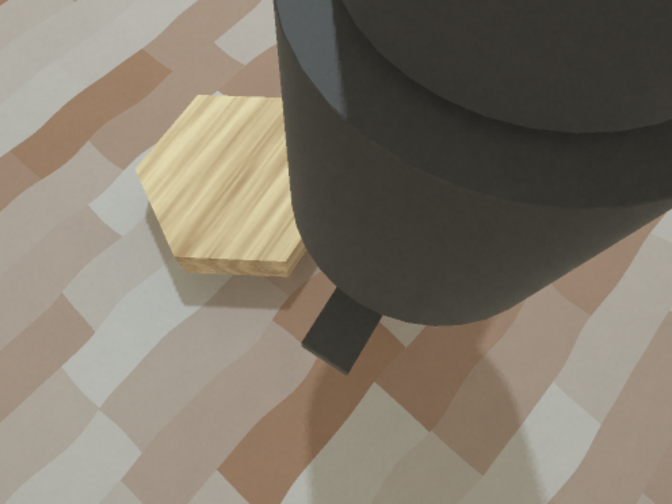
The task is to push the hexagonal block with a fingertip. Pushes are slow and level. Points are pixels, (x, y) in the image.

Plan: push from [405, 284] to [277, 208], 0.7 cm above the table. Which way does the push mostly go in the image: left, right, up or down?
left

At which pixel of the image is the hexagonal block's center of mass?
[242, 184]

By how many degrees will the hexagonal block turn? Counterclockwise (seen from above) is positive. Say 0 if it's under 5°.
0
